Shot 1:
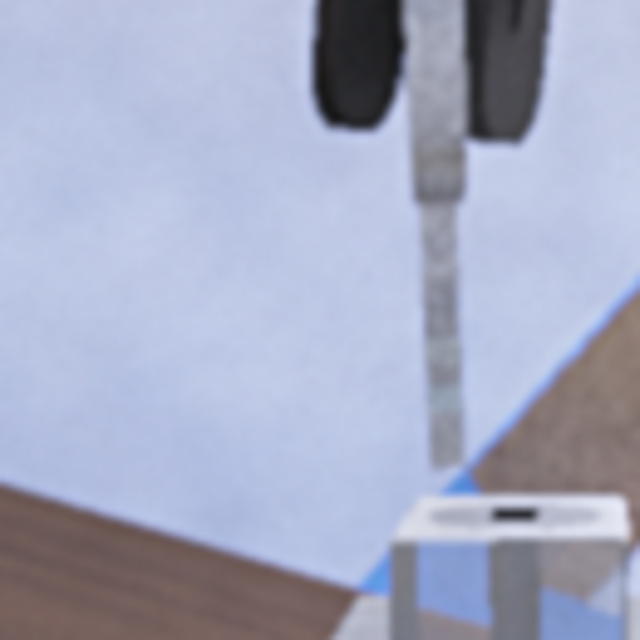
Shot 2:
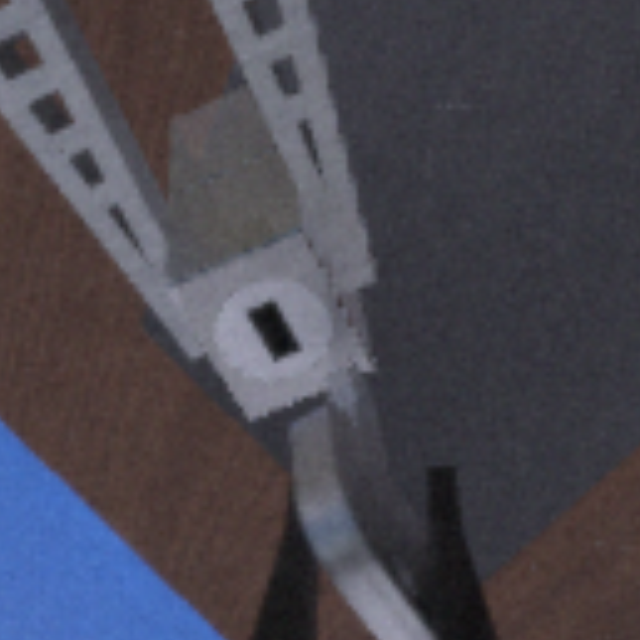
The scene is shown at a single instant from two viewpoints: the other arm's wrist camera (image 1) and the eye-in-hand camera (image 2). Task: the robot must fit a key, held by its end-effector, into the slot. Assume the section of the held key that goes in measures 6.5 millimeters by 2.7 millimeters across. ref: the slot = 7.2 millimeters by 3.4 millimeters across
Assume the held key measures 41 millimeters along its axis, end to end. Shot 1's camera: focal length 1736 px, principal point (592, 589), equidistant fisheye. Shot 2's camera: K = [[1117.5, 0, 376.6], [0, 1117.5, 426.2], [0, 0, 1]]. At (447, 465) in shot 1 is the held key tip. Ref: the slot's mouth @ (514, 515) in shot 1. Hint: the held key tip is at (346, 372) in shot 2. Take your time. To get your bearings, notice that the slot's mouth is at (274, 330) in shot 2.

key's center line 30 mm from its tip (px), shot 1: (432, 63)
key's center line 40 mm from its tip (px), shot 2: (388, 608)
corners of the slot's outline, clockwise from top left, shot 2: (245, 311), (274, 298), (302, 349), (274, 361)
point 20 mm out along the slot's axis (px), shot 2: (285, 443)
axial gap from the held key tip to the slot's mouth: 2.7 mm
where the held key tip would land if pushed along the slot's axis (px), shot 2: (344, 358)
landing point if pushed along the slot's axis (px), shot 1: (448, 501)

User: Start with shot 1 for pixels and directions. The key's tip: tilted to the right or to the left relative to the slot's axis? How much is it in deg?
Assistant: right, 2°

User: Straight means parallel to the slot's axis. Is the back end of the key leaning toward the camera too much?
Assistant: Yes

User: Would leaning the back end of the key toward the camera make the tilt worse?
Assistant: Yes

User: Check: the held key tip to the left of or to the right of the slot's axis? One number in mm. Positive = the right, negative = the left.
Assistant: -4.9

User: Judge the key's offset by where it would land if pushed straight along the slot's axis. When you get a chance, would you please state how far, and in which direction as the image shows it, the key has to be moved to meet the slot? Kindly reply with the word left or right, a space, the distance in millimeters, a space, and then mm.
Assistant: right 4.9 mm

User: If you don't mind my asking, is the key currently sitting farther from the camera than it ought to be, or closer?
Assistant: farther

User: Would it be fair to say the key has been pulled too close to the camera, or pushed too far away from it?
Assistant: pushed

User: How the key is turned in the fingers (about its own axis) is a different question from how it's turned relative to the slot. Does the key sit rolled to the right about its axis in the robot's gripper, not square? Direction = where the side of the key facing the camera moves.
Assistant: yes
